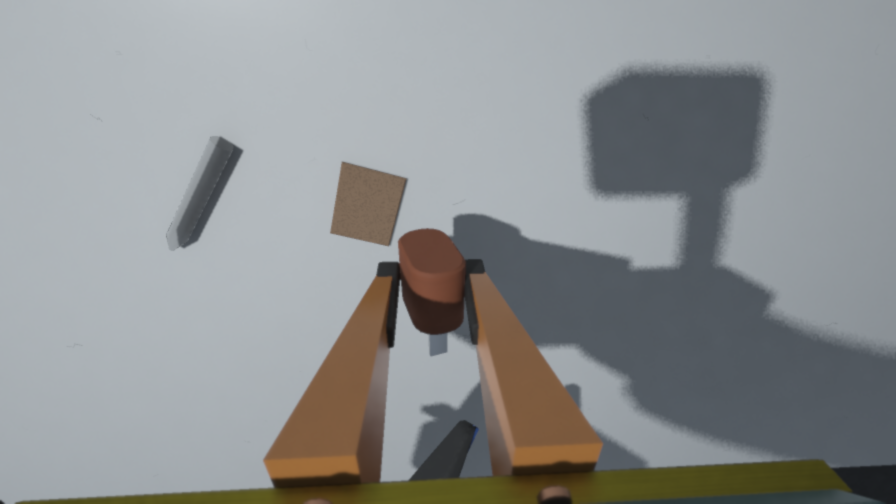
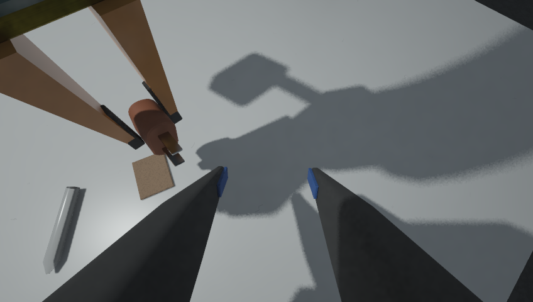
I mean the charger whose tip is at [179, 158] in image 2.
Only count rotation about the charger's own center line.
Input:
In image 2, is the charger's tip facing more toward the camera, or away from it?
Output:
Toward
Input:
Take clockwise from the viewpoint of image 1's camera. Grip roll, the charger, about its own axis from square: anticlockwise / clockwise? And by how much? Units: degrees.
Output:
Anticlockwise, 16 degrees
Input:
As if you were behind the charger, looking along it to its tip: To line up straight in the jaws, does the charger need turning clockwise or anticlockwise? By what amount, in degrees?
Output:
Clockwise, 16 degrees
